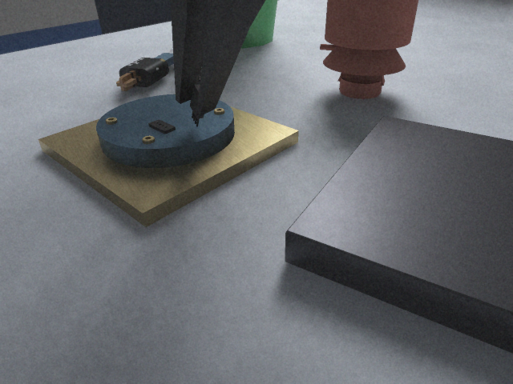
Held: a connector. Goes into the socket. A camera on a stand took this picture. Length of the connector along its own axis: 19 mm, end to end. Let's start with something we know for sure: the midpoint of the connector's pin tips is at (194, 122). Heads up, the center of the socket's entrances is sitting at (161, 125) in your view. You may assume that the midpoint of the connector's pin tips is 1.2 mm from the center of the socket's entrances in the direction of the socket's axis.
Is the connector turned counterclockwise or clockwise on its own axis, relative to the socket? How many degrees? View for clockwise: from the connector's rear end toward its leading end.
Hard to tell from this view: probably between 25 degrees clockwise and 4 degrees counterclockwise. A closer look or another angle would help.
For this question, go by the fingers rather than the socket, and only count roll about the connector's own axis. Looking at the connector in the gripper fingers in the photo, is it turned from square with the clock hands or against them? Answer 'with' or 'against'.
with
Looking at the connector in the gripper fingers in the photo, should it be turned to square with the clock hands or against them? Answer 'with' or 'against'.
against
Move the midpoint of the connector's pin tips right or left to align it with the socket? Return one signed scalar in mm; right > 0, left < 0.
-16.7
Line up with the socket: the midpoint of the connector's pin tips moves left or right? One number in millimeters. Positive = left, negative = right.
+16.7
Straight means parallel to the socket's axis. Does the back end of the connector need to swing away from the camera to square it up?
Yes
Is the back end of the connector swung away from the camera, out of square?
No
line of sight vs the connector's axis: 58 degrees
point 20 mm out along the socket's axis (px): (155, 87)
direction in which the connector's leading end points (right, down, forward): [-0.25, 0.73, 0.64]
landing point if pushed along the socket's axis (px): (194, 124)
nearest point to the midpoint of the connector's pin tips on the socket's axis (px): (161, 122)
